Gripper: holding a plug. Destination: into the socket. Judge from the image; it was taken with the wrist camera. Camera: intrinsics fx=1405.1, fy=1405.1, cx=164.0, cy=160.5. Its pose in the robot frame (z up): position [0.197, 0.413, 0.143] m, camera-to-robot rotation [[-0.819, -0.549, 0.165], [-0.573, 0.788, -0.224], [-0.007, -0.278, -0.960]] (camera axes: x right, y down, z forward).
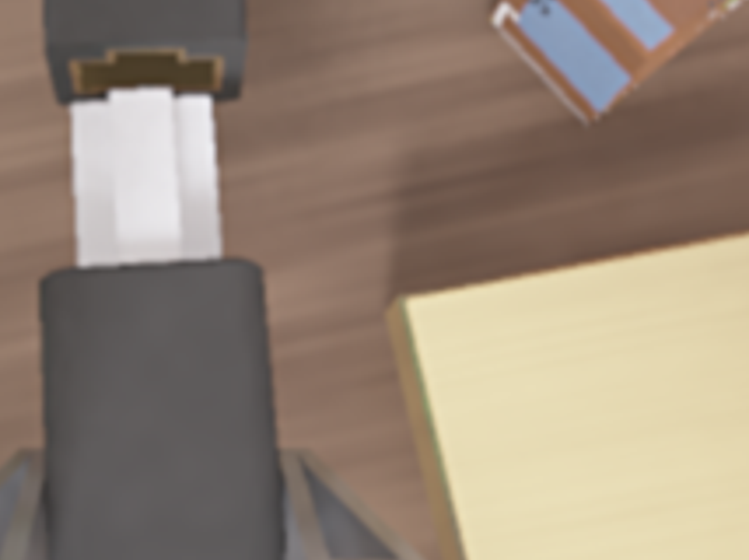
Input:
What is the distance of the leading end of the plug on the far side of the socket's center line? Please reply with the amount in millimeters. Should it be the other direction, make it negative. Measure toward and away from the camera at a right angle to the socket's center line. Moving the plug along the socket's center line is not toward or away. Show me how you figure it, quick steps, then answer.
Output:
Leading end at (141, 111), socket at (147, 74)
Gap along the axis ≈ 3.6 mm
Pushed straight in, it lands at (140, 72)
Its miss has a component of 2.3 px nearer to the camera
Scale that way ≈ 3.85 px/mm
Offset = 2.3 / 3.85 = 0.6 mm
So: -0.6
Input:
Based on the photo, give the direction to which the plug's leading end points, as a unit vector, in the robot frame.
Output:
[0.62, -0.78, -0.04]
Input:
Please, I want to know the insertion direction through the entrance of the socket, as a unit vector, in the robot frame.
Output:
[0.60, -0.80, 0.00]
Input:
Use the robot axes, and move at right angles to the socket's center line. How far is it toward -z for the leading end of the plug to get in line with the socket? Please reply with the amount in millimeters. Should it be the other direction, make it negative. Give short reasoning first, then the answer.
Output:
Move to the right ≈ 0.6 mm, along [-0.80, -0.59, -0.01]
Move further from the camera ≈ 0.6 mm, along [0.01, 0.01, -1.00]
z: 0.6 × -0.01 + 0.6 × -1.0 = -0.6 mm
So: 0.6
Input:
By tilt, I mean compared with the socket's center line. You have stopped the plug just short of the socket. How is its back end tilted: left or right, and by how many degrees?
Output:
Right, 2°
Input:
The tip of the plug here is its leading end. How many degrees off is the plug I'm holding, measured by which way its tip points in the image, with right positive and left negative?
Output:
-2°
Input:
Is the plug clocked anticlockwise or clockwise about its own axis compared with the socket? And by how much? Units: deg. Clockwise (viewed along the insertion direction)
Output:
0°
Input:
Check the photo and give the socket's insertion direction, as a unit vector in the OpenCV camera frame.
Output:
[-0.03, -0.96, 0.28]
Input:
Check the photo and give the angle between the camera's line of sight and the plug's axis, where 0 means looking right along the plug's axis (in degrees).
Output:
70
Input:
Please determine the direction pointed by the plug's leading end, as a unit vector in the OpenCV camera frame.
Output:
[-0.06, -0.95, 0.31]
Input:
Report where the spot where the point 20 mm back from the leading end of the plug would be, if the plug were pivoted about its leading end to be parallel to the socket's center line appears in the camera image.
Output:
(146, 341)
